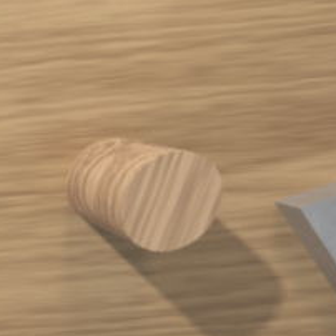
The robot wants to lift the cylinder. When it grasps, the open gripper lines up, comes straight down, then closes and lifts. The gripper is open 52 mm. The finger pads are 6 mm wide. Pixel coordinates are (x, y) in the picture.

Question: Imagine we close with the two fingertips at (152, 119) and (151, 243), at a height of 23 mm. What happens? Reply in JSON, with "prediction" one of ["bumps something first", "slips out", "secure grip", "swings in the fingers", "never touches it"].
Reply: {"prediction": "secure grip"}
